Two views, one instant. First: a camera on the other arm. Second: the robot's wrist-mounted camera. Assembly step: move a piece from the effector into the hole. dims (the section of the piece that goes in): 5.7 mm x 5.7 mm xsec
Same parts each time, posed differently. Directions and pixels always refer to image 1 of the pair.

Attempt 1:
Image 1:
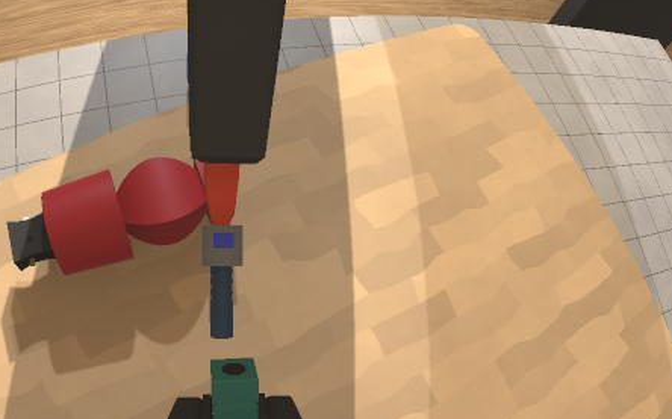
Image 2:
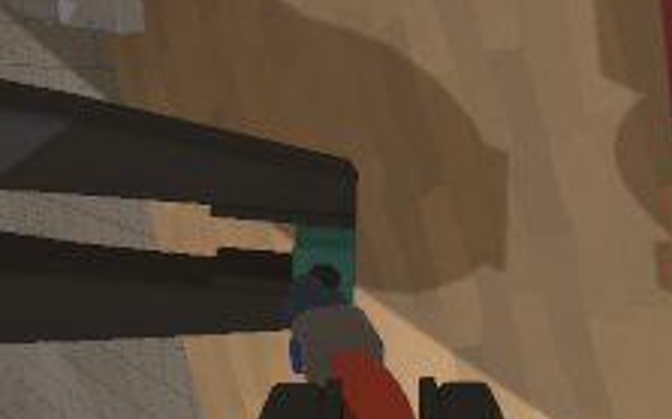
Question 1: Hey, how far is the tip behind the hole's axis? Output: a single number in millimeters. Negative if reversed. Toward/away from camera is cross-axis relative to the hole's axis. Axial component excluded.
-3.0
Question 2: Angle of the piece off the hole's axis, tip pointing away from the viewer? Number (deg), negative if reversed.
-17
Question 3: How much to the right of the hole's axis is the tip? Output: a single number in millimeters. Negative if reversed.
-2.9

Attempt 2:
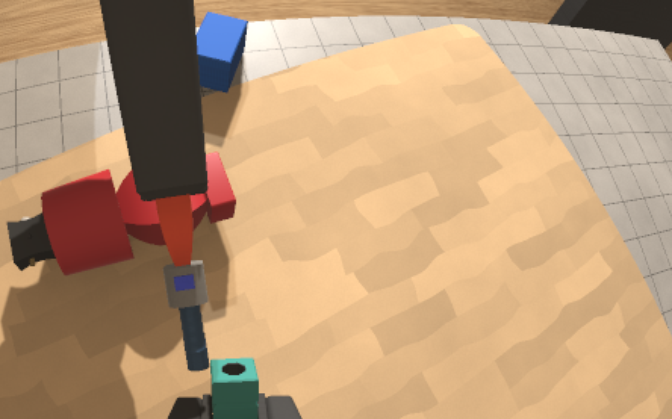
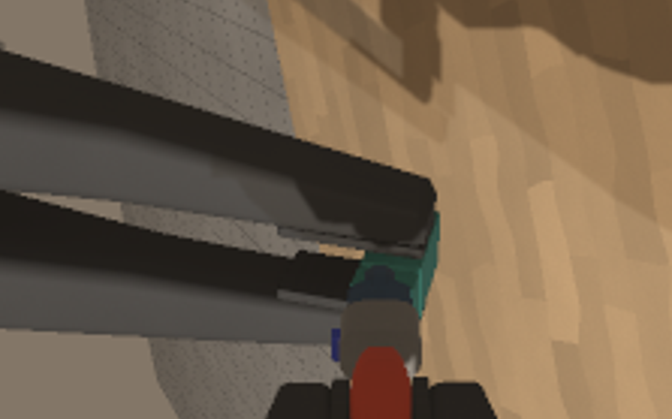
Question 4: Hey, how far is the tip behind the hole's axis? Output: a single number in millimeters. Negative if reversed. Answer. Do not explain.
-0.4
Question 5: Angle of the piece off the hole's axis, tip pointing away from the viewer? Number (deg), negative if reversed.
-12
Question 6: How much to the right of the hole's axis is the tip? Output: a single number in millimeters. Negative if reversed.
-9.2

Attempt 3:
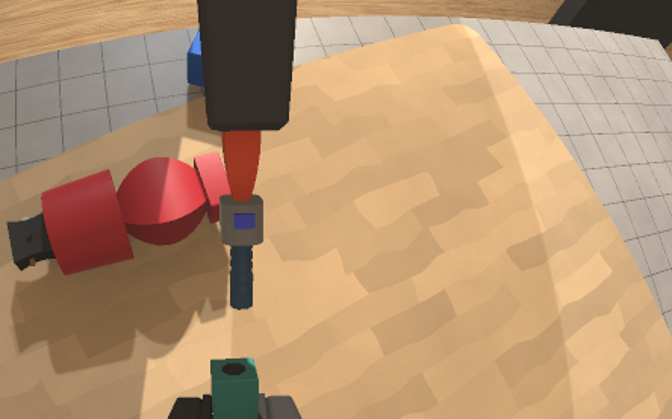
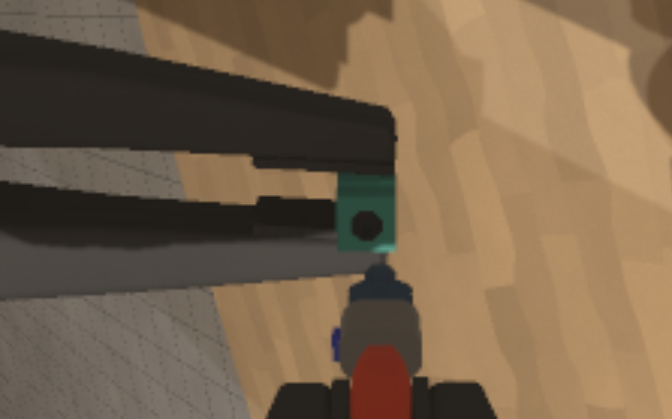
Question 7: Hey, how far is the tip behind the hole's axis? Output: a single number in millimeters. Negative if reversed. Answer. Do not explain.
2.9
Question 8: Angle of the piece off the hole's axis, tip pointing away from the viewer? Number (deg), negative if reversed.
0
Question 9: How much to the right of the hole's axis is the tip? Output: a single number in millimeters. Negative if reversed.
2.2

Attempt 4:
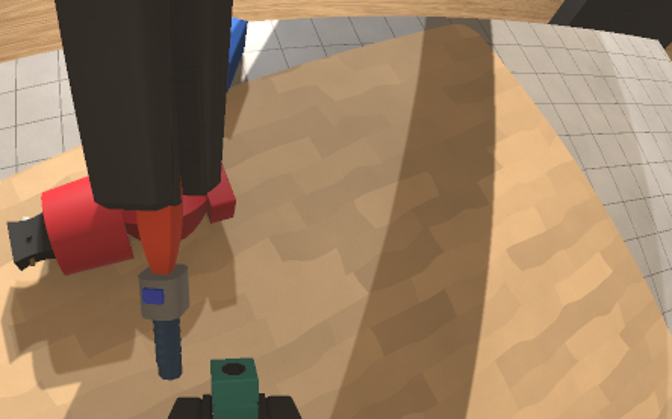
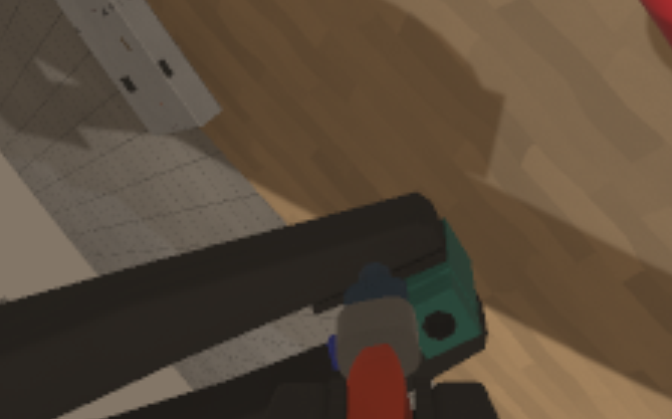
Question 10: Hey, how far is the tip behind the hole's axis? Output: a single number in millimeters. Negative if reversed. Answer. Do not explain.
-4.8
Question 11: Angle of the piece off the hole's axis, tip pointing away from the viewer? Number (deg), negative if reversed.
-2
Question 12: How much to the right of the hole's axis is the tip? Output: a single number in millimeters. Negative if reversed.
-16.6

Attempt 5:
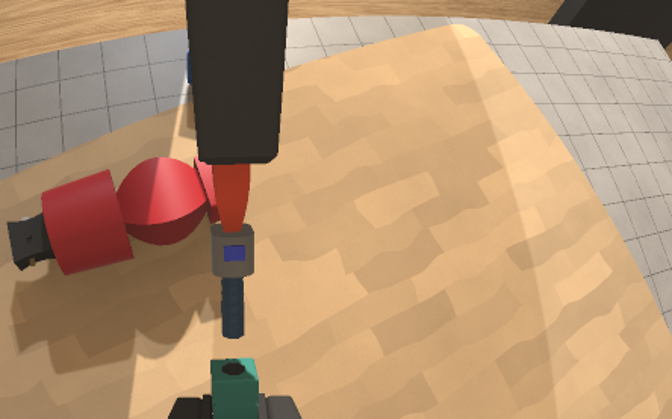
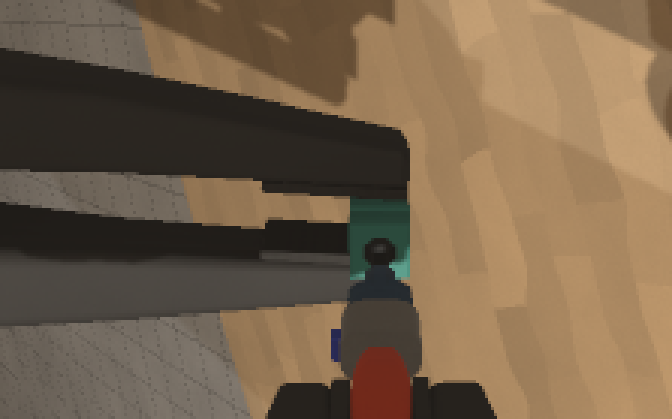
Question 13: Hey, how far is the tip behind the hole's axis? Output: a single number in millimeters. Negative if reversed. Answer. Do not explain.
0.0
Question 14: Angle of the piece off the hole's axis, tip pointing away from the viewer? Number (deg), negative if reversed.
0
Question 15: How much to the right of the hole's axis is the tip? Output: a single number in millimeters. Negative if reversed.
0.0
